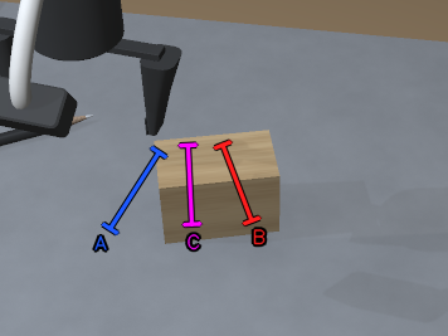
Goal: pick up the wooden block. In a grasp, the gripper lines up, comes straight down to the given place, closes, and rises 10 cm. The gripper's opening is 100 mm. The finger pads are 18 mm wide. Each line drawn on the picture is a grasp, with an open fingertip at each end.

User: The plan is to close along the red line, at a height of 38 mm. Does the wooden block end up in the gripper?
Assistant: Yes
